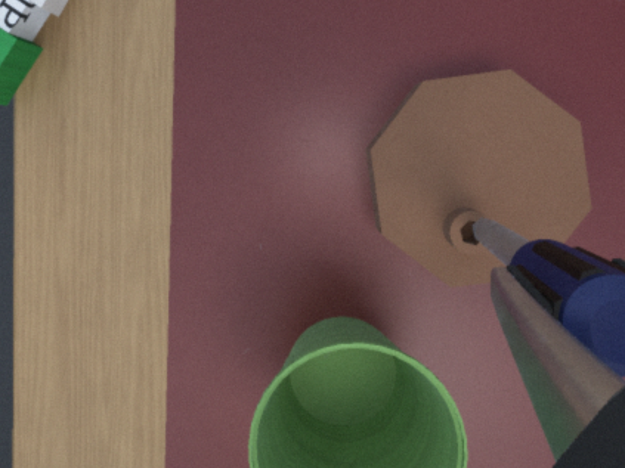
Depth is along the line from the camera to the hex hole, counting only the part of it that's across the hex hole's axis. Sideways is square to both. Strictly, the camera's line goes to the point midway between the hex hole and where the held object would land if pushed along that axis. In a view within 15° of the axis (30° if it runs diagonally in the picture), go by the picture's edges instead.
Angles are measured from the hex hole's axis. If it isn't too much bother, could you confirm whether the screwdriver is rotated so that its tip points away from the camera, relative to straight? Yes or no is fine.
Yes

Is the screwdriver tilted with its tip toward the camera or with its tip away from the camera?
It's tilted 9° with its tip away from the camera.

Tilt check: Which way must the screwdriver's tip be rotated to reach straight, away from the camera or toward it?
The tip must be rotated 9° toward the camera.

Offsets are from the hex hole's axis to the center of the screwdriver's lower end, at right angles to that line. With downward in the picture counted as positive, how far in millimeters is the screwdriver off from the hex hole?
-3 mm

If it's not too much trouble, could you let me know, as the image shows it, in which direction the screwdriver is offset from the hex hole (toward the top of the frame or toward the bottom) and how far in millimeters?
Toward the top of the frame, 3 mm
